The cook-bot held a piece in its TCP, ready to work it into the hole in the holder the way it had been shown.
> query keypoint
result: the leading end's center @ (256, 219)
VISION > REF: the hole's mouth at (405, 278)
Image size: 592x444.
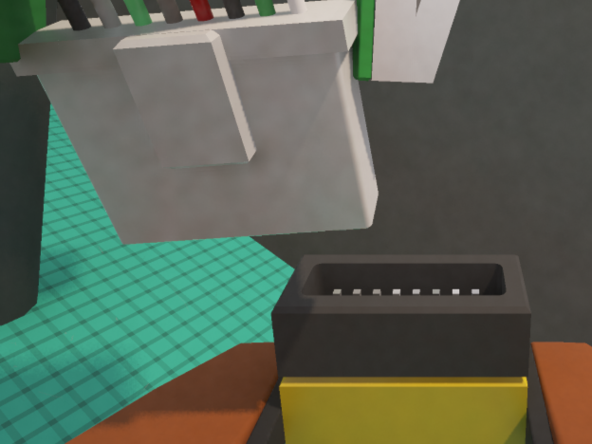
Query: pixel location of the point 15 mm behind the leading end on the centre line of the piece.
(196, 38)
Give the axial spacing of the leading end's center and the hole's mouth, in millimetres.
11 mm
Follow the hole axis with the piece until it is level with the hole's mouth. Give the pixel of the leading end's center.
(269, 334)
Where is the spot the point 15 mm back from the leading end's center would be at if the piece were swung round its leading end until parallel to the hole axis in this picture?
(233, 28)
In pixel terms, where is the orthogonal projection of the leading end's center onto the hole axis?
(402, 179)
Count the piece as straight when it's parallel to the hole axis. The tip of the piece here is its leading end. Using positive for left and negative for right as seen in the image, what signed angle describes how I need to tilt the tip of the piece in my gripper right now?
7°
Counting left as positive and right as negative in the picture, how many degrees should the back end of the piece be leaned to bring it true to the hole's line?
-7°
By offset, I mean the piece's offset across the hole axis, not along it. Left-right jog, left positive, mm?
-12 mm
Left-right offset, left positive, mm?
12 mm
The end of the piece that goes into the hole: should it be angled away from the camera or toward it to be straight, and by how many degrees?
Toward the camera, 10°
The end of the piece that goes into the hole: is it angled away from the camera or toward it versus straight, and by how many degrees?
Away from the camera, 10°
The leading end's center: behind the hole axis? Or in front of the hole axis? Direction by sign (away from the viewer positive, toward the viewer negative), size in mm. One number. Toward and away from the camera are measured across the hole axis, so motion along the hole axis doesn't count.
-5
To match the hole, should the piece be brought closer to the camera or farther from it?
Farther
